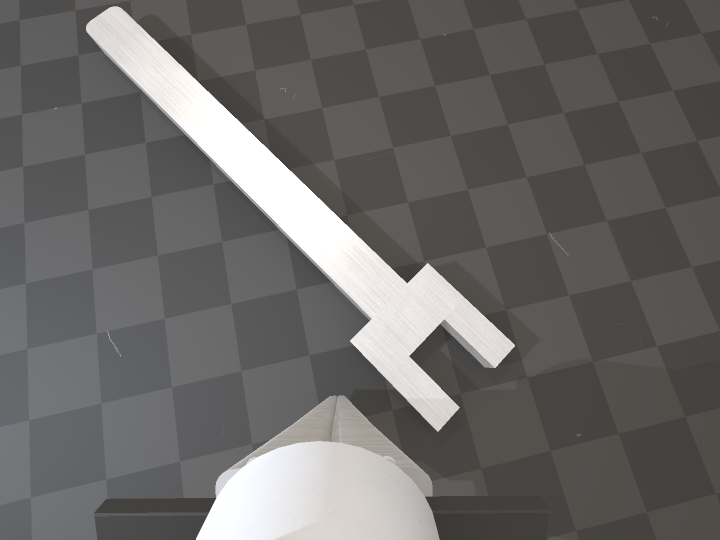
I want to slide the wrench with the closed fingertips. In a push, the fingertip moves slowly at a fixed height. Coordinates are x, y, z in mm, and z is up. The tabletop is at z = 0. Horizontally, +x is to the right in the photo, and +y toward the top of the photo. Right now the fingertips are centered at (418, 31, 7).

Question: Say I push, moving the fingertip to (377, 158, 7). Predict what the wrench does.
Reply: It slides along with almost no turn.

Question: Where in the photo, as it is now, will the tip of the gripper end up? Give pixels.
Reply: (263, 152)

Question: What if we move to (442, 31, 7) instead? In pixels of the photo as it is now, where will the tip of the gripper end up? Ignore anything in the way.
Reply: (389, 403)

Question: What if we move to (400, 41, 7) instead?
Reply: (299, 381)

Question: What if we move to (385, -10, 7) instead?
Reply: (258, 504)
